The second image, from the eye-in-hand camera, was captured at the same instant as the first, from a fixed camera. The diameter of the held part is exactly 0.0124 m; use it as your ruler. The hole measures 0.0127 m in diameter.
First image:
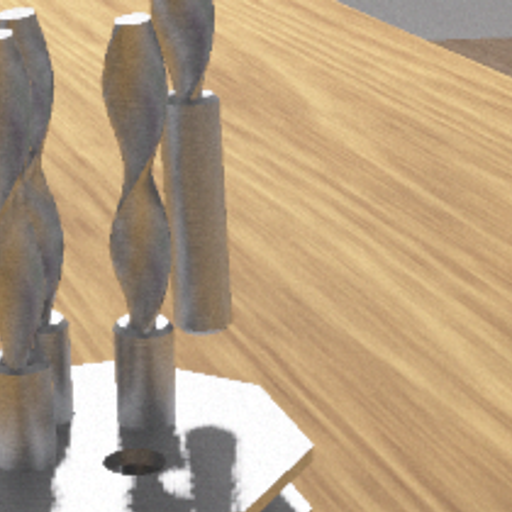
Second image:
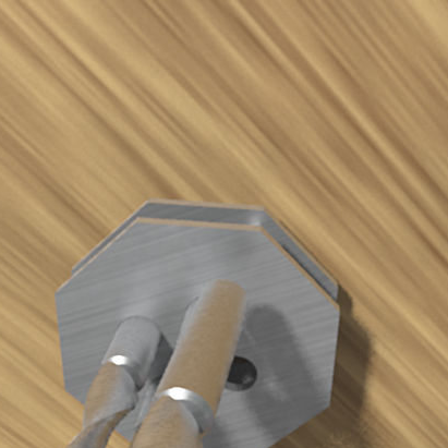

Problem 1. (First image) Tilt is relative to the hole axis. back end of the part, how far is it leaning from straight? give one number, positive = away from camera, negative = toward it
+3°

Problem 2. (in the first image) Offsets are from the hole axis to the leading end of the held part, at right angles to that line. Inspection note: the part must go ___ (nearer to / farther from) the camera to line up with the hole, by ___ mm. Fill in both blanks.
Nearer to, 31.0 mm

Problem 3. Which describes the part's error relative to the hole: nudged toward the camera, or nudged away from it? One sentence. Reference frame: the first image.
It's nudged away from the camera.

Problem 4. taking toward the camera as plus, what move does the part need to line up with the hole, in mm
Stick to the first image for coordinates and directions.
+31.0 mm

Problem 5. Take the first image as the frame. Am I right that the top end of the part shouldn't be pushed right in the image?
No

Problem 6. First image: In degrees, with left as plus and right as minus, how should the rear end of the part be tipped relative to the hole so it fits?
-3°

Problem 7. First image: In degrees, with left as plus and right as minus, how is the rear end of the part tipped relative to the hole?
+3°

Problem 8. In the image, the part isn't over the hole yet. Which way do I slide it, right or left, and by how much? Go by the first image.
Left, 14.7 mm

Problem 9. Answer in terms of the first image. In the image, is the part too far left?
No

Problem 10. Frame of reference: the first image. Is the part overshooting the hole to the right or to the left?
right
